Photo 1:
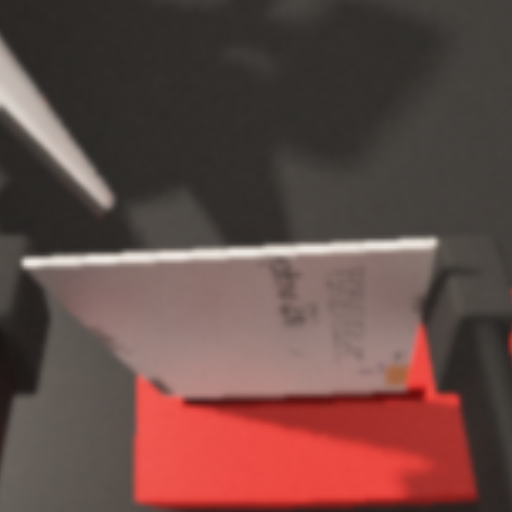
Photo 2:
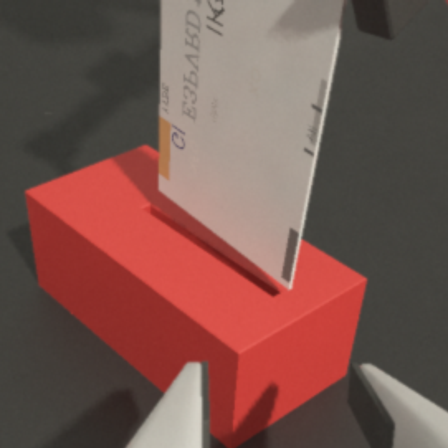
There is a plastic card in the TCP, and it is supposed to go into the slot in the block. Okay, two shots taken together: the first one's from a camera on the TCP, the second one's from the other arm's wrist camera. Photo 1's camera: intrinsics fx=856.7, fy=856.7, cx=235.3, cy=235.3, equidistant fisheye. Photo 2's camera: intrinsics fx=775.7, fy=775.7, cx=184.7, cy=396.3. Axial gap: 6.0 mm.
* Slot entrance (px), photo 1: [306, 396]
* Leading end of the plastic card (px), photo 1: [283, 393]
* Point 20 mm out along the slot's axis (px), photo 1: [308, 380]
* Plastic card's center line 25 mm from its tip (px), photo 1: [271, 366]
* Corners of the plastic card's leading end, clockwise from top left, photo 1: [169, 393], [398, 386], [399, 390], [169, 397]
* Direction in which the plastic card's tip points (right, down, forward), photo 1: [0.14, 0.38, 0.91]
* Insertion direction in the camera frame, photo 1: [0.06, 0.35, 0.94]
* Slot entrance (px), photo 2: [207, 246]
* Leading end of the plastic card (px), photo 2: [221, 236]
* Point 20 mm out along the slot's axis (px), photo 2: [209, 183]
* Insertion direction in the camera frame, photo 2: [-0.01, 0.70, 0.71]
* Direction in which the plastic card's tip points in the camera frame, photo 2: [-0.04, 0.64, 0.77]
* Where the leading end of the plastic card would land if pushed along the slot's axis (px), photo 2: [220, 254]
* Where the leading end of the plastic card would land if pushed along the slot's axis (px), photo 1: [283, 397]
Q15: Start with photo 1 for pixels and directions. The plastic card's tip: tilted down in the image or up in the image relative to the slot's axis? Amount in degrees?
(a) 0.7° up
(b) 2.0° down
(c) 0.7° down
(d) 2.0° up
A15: b
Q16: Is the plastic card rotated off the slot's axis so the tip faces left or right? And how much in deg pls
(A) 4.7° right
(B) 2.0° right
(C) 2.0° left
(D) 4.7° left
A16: A
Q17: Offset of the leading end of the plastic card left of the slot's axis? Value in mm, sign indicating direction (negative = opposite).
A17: 5
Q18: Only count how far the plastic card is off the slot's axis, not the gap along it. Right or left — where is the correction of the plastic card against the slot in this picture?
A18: Right
